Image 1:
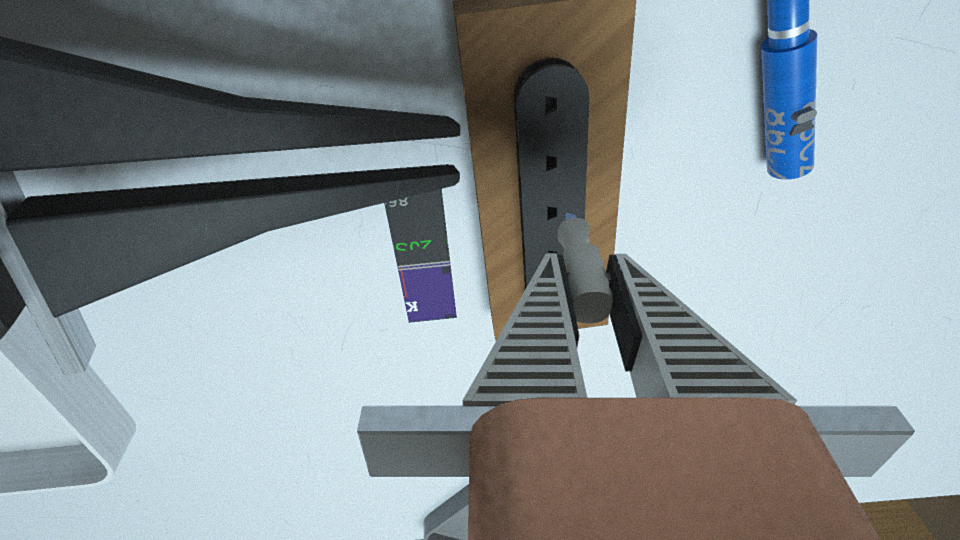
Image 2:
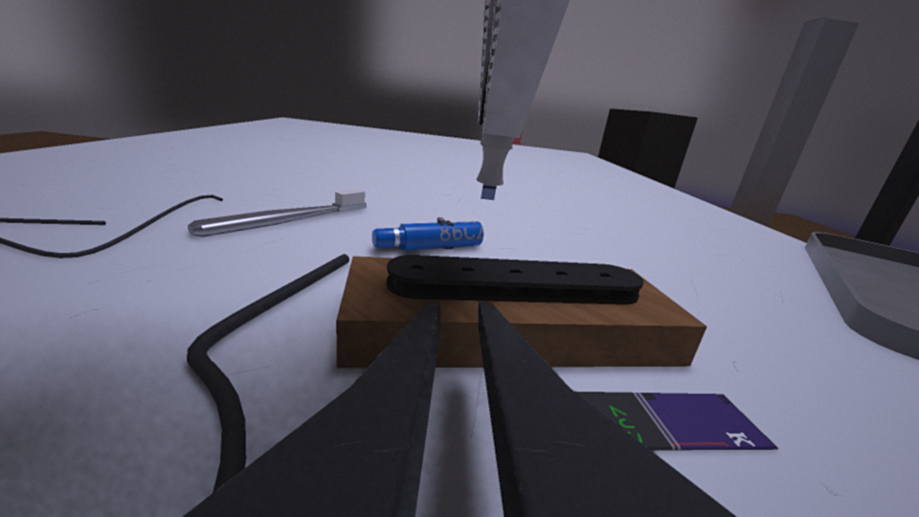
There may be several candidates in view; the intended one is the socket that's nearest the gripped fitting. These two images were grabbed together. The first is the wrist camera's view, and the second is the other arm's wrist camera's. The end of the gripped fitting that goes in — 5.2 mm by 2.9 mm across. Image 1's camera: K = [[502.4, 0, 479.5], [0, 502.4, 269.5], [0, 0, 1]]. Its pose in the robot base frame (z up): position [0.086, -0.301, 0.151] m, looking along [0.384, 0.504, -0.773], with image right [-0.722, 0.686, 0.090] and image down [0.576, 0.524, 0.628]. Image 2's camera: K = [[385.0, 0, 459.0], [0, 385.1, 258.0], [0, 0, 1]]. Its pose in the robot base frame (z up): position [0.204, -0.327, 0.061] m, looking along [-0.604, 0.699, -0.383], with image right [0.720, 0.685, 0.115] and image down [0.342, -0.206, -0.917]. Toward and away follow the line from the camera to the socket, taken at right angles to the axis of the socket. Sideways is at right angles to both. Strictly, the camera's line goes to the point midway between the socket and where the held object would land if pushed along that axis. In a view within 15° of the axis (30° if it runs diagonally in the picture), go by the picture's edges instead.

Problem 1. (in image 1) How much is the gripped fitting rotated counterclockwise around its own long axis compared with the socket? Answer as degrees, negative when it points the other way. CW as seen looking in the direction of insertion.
-6
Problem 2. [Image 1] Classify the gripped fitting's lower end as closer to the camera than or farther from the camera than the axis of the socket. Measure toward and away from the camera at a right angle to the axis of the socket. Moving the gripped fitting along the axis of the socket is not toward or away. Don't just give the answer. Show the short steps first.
Image 1: tip at (570, 219), socket at (551, 162)
Image 2: tip at (486, 198), socket at (467, 268)
Let g be the gap along the axis, d the offset away from image 1's camera, and s the offset to the right in image 1
s ≈ -1.6 mm
In image 1 it looks 17.6 mm out along the axis: 0.5 g + 0.87 d + 0.01 s = 17.6
In image 2 it looks 27.2 mm out along the axis: 0.91 g + 0.22 d + 0.34 s = 27.2
Solving: g = 29.7 mm, d = 3.2 mm
Answer: Farther
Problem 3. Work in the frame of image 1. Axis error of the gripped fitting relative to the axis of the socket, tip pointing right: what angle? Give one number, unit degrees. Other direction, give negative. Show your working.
Tip at (570, 219)
30 mm back along its center line: (586, 286)
If it were straight, that would be at (597, 284)
The difference has a component of 10.5 px left
At about 4.01 px/mm, that's 10.5 / 4.01 = 2.6 mm
Its rear end leans asin(2.6 / 30) = 5° that way, so its tip points right
Answer: 5
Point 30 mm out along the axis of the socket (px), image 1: (572, 210)
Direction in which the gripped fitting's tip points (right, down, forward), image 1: [0.00, -0.64, 0.77]
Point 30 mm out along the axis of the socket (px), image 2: (477, 196)
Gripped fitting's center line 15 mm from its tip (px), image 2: (493, 158)
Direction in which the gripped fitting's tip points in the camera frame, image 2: [-0.13, 0.88, 0.46]
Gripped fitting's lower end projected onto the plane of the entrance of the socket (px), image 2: (476, 269)
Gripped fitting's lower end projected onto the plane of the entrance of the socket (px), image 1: (550, 172)
